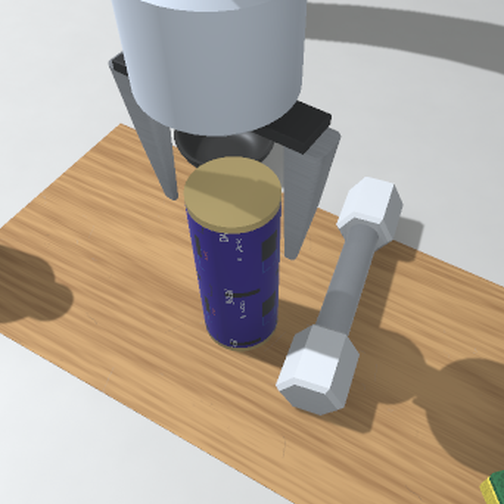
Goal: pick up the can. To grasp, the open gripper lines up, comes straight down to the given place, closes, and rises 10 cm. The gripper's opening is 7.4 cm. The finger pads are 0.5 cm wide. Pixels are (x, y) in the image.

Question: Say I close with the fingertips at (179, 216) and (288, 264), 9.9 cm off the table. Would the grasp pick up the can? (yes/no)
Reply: yes
